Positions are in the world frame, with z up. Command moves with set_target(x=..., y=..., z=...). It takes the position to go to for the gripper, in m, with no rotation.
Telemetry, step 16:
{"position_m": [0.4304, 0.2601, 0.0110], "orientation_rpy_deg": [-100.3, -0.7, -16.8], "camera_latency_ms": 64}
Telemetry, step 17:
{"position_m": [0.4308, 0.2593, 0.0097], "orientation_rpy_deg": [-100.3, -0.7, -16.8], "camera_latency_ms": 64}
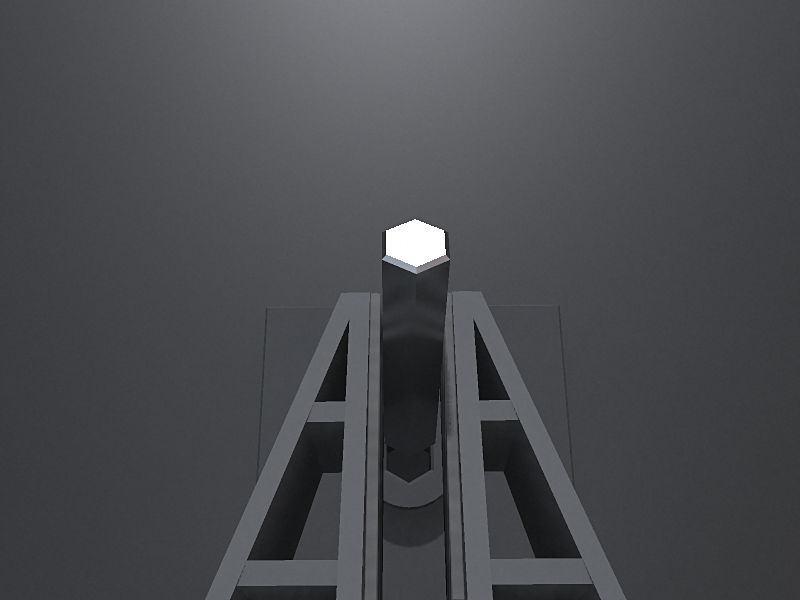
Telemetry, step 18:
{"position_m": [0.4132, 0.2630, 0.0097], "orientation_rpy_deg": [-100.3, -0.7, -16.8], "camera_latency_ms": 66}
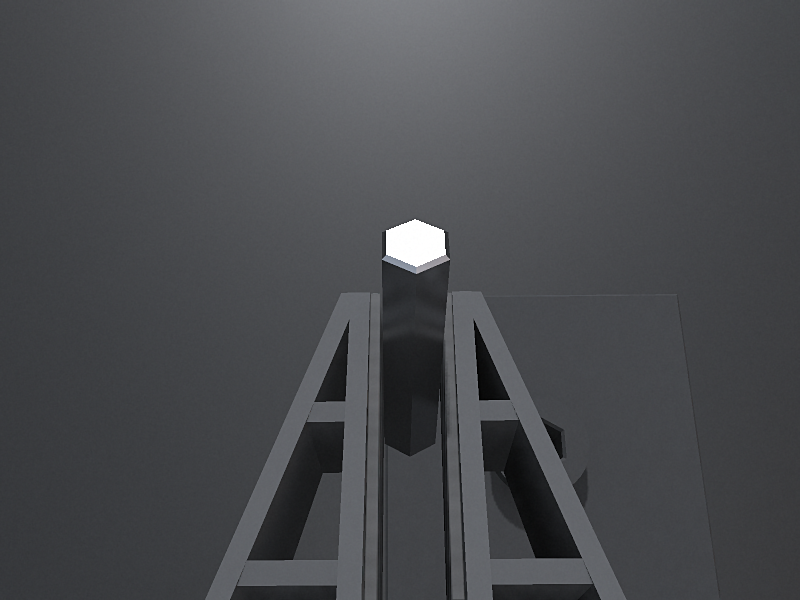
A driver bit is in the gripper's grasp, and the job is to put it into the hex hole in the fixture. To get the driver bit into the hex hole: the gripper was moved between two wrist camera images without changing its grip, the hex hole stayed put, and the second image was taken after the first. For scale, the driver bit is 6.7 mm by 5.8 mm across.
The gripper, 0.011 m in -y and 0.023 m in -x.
set_target(x=0.3902, y=0.2520, z=0.0097)
